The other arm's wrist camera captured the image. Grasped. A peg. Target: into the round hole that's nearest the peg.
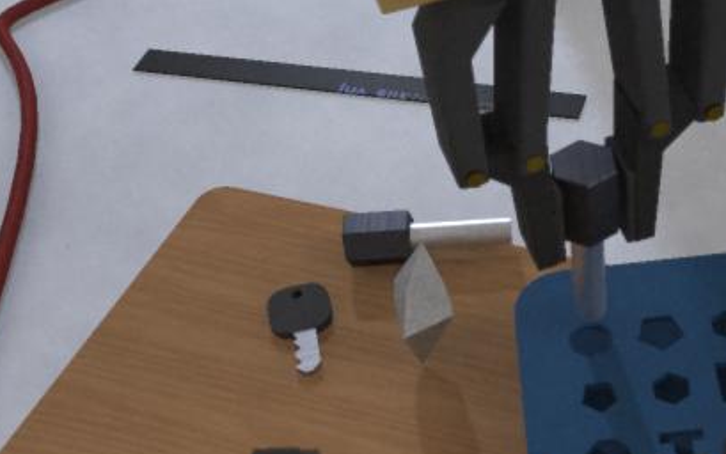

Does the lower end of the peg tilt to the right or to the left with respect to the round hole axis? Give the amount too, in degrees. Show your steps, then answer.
Lower end at (590, 308)
50 mm back along its center line: (584, 184)
If it were straight, that would be at (584, 184)
The difference has a component of 0.0 px to the right
At about 3.73 px/mm, that's 0.0 / 3.73 = 0.0 mm
Its upper end leans asin(0.0 / 50) = 0° that way
Final answer: 0°

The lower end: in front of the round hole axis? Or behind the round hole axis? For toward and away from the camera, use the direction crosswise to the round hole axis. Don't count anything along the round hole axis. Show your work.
Lower end at (590, 308), round hole at (590, 339)
Gap along the axis ≈ 7.2 mm
Pushed straight in, it lands at (591, 323)
Its miss has a component of 15.9 px away from the viewer
Scale that way ≈ 2.48 px/mm
Offset = 15.9 / 2.48 = 6.4 mm
Final answer: Behind

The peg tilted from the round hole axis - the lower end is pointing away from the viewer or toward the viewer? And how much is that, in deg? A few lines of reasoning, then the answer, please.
If it were straight, the peg would be seen about 41° from end-on
It's seen about 41° from end-on
Its upper end leans 41 - 41 = 0°
Final answer: 0°
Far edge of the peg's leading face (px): (589, 296)
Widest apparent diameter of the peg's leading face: 32 px
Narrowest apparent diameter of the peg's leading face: 24 px
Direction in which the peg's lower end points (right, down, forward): [0.04, 0.62, 0.78]
